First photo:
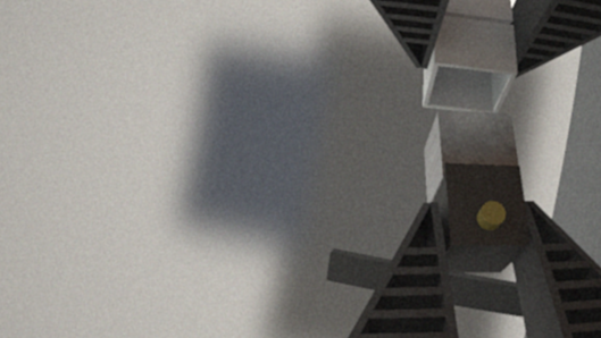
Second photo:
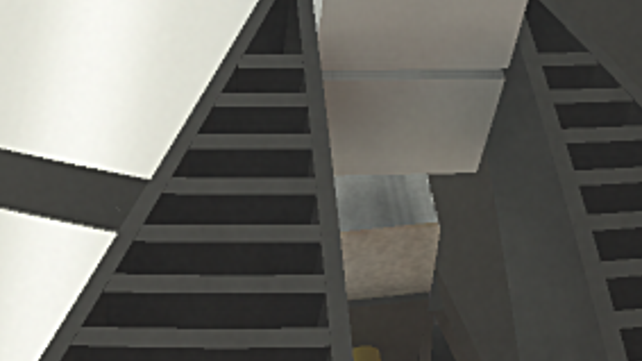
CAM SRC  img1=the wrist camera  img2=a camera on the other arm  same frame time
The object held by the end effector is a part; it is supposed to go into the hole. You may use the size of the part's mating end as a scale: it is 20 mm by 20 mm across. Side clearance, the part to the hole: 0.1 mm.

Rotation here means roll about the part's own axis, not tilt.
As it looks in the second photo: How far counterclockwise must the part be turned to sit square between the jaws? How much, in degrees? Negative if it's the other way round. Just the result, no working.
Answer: -5
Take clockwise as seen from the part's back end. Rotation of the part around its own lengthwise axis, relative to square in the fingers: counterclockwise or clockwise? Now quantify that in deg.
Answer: clockwise, 5°
